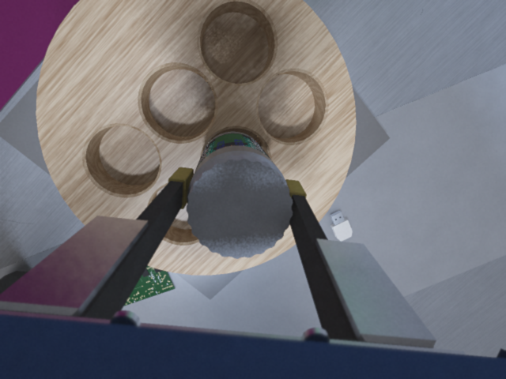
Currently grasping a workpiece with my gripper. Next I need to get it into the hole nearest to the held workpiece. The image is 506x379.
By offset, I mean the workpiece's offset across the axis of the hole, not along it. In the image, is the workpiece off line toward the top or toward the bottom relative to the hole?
Toward the top
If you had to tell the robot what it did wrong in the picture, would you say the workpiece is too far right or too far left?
I'd say it's too far left.
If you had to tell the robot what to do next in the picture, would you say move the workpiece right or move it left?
I'd say move it right.
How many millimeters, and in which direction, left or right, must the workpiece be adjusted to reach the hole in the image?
3 mm, right
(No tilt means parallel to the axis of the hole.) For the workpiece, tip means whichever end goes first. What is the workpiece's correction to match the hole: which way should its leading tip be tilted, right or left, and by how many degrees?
Left, 2 degrees
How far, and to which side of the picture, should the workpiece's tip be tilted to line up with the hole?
2° to the left
